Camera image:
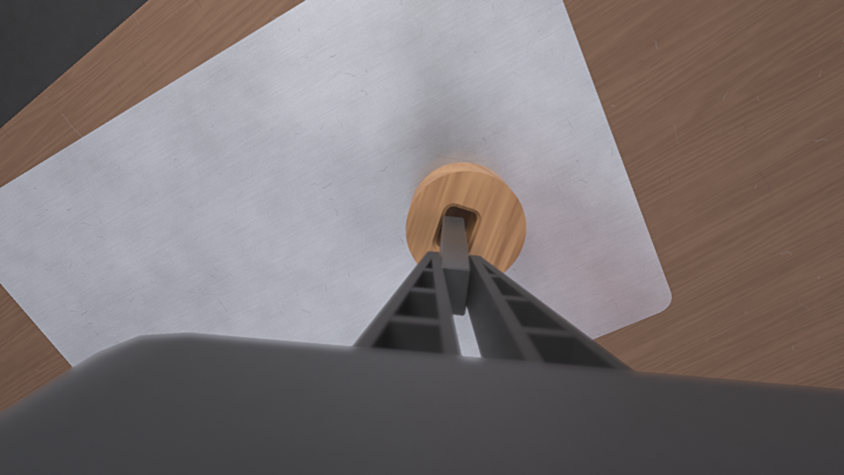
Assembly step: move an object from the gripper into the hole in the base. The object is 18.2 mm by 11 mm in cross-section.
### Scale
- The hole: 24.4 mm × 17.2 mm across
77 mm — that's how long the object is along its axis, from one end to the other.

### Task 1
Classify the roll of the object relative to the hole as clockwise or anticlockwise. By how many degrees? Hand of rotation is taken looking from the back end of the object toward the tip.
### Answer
anticlockwise, 12°

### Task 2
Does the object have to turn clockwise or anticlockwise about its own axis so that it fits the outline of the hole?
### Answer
clockwise

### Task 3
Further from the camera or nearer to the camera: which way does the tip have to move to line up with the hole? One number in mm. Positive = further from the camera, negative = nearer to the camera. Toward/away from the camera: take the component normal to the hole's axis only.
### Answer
-0.5

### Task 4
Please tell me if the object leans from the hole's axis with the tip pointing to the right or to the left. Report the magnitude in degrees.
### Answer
right, 1°

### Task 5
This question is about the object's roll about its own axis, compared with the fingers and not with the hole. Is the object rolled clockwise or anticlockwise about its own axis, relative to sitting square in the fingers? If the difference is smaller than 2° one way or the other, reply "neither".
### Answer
neither

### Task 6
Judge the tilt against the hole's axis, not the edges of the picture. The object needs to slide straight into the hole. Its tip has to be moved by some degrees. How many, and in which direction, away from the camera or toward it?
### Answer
2 degrees, toward the camera.
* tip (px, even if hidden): (451, 233)
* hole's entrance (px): (456, 231)
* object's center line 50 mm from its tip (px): (452, 265)
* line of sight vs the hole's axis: 17°
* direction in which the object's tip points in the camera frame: [0.06, -0.28, 0.96]
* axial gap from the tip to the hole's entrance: 0.9 mm
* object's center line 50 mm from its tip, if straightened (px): (455, 268)
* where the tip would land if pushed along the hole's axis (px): (451, 232)
